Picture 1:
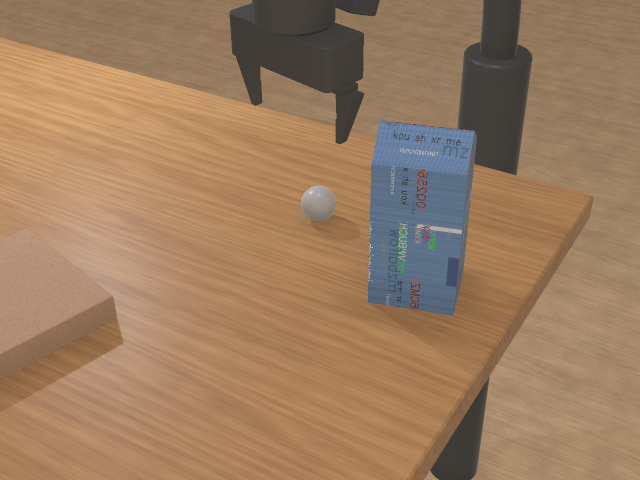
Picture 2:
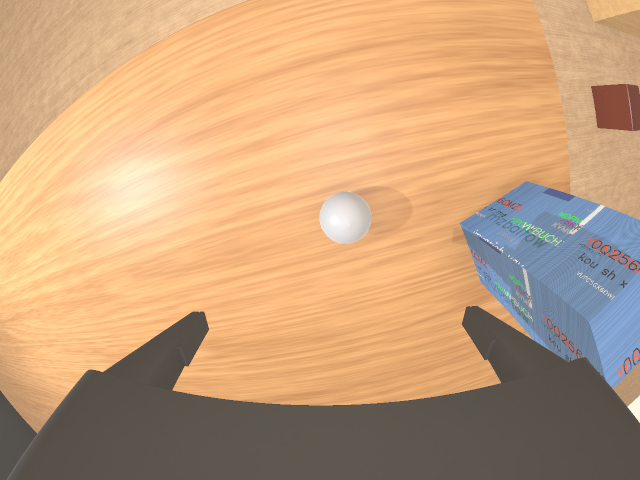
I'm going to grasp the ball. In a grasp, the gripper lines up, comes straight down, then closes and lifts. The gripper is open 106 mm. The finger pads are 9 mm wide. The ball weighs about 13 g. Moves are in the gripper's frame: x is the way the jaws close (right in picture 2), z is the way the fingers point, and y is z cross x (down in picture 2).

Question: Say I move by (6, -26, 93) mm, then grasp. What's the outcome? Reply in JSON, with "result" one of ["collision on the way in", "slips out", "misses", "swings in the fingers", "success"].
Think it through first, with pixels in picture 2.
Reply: Open fingertips: (262, 207) and (417, 204)
Their height above the table: 16 mm
Way in: clear.
The fingers overlap it by 18 mm from their tips.
Width at the pads: 33 mm
Once gripped, the pads press on it about 20° from head-on.
Weight: about 13 g
Center of mass: (345, 217), 9 mm horizontally from the middle of where it's gripped
The pads can hold that.
Answer: {"result": "success"}

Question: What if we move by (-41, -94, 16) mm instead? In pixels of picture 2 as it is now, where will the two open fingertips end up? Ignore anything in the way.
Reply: (118, 103) and (366, 68)

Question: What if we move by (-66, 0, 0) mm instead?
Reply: (98, 307) and (302, 323)

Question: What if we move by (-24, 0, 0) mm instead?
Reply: (159, 315) and (409, 320)

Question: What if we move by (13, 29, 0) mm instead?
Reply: (247, 372) and (471, 361)

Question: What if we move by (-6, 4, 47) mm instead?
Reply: (230, 277) and (418, 274)

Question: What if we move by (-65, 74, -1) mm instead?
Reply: (147, 405) and (313, 428)

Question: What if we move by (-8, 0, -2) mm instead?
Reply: (189, 321) and (448, 319)

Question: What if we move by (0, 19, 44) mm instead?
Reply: (241, 303) and (425, 300)
